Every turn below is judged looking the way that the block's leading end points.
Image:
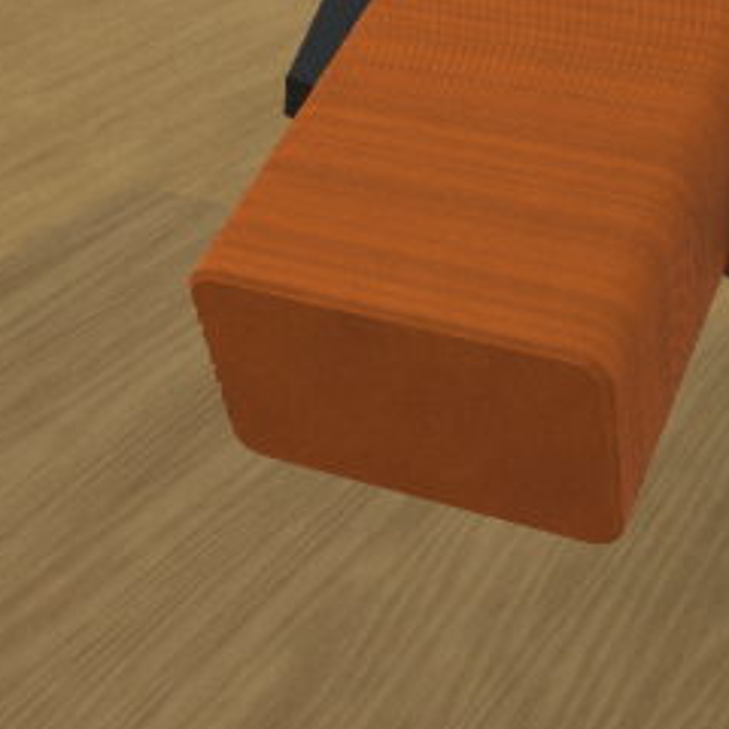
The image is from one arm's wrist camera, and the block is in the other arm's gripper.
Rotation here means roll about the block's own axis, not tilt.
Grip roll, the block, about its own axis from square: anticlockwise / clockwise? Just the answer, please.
clockwise
